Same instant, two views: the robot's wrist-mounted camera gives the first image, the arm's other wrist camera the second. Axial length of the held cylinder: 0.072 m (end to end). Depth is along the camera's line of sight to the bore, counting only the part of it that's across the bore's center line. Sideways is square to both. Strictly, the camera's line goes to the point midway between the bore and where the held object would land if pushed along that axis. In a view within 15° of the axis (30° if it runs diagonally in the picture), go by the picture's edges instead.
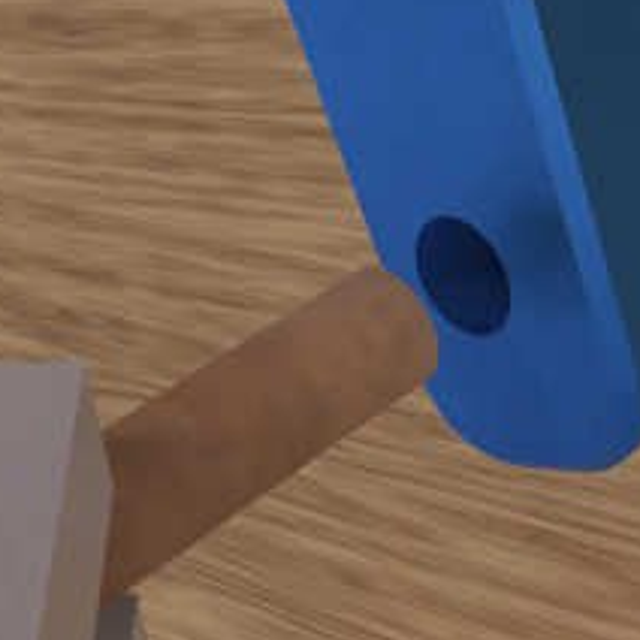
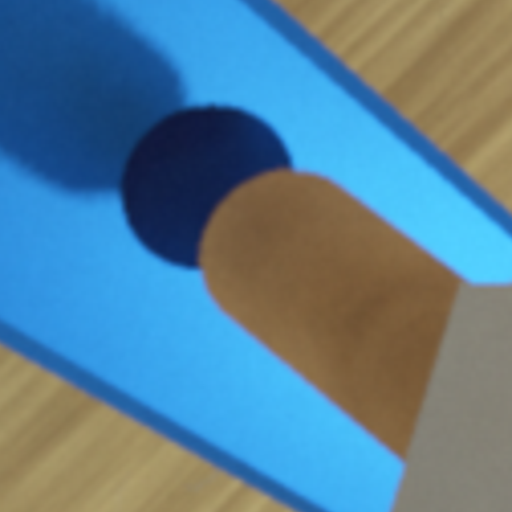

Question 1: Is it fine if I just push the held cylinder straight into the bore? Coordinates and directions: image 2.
Yes. It's lined up and straight, so push it straight in.
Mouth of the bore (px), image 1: (462, 277)
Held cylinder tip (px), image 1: (390, 326)
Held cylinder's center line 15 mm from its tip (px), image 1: (252, 418)
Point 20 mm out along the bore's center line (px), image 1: (286, 392)
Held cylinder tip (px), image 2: (287, 252)
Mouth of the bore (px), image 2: (210, 188)
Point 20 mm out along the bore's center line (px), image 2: (401, 338)
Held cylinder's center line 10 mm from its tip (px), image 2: (384, 329)
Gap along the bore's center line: 8.7 mm
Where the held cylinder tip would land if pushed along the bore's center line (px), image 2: (207, 190)
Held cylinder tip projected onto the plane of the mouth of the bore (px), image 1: (463, 278)
